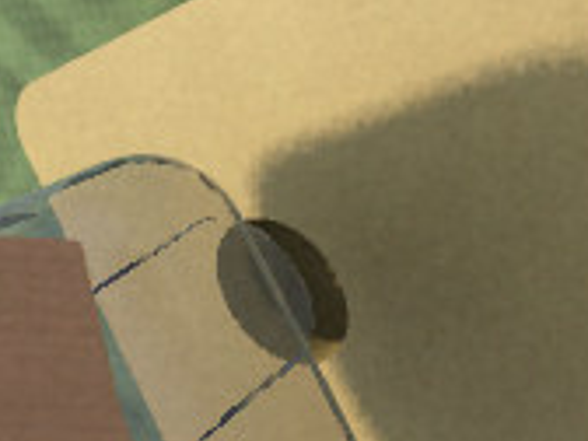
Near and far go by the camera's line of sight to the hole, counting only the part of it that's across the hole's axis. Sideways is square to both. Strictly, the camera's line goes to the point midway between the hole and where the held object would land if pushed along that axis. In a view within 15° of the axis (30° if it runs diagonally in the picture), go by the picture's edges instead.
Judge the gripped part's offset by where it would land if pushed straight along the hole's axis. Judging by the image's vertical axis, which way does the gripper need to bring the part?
Down
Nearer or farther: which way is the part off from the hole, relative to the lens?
Nearer
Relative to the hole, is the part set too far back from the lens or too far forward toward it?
Too far forward toward the lens, 6 mm.
